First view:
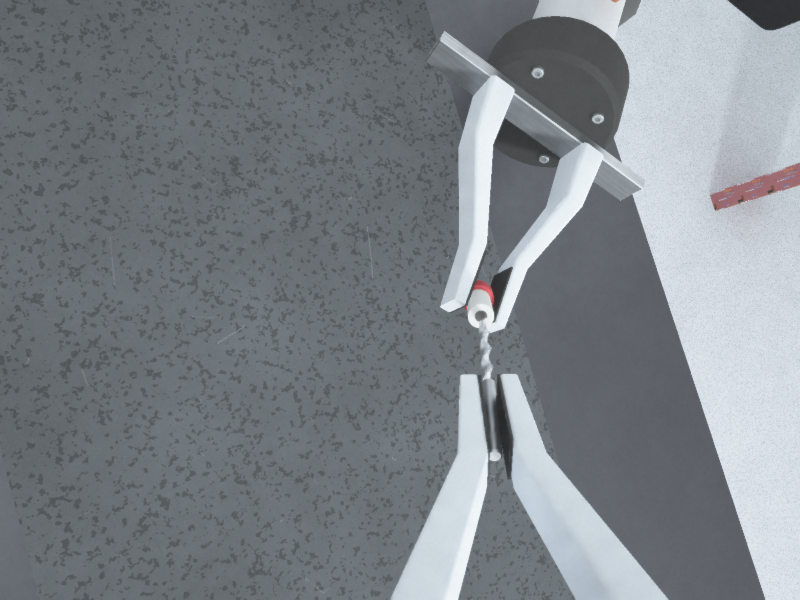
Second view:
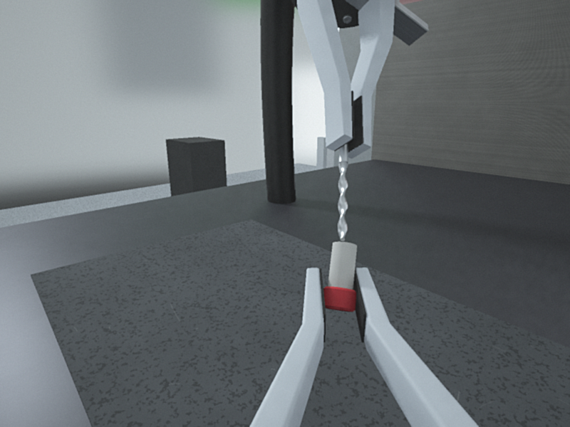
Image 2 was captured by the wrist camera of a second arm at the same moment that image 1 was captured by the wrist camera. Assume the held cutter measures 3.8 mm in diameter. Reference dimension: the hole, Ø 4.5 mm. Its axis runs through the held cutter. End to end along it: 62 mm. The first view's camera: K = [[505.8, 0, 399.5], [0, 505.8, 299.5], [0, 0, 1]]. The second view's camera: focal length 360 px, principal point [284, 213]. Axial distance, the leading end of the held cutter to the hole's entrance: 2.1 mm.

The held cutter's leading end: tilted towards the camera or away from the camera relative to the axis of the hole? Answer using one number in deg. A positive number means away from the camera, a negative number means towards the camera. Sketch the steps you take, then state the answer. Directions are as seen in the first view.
If it were straight, the held cutter would be seen about 22° from end-on
It's seen about 31° from end-on
Its rear end leans 31 - 22 = 9° away from the camera, so its leading end points towards the camera
So: -9

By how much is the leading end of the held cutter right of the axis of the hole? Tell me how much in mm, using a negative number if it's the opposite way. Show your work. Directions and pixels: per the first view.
Leading end at [483, 321], hole at [481, 316]
Gap along the axis ≈ 2.1 mm
Pushed straight in, it lands at [482, 318]
Its miss has a component of 1.2 px right
Scale that way ≈ 2.9 px/mm
Offset = 1.2 / 2.9 = 0.4 mm
So: 0.4

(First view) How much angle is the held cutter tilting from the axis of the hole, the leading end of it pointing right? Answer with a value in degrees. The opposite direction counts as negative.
3

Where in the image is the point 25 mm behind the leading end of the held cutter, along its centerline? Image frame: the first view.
[486, 364]

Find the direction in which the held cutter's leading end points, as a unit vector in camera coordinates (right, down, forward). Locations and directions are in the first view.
[0.10, -0.48, 0.87]

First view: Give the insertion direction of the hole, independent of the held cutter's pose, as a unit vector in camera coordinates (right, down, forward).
[0.08, -0.33, 0.94]

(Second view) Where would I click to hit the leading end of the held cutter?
[342, 239]

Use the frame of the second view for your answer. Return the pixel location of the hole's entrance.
[344, 244]

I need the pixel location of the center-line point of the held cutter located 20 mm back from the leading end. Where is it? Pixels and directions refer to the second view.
[343, 193]

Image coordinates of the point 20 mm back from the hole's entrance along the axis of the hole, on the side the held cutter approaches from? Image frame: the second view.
[350, 195]

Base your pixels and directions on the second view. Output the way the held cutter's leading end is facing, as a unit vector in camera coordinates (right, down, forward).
[-0.08, 0.90, -0.43]

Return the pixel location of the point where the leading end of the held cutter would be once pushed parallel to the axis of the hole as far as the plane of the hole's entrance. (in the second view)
[341, 244]
